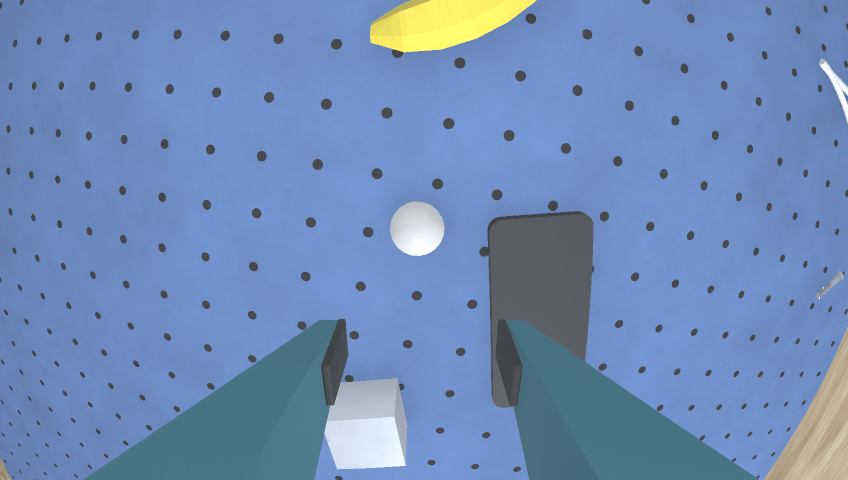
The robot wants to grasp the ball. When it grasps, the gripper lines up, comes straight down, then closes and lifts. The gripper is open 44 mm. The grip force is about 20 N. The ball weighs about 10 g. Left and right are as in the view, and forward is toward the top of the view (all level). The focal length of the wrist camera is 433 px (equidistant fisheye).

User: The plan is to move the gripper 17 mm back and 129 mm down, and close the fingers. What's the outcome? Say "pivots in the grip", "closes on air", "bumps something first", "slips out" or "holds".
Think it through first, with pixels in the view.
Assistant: Open fingertips: (384, 255) and (459, 255)
Their height above the table: 21 mm
Way in: clear.
The fingers overlap it by 8 mm from their tips.
They meet a corner or a slope.
That's too steep for friction to hold.
Answer: slips out

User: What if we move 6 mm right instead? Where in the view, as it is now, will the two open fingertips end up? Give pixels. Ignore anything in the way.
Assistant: (367, 337) and (516, 336)

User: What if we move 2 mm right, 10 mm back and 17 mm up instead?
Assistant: (347, 398) and (509, 398)
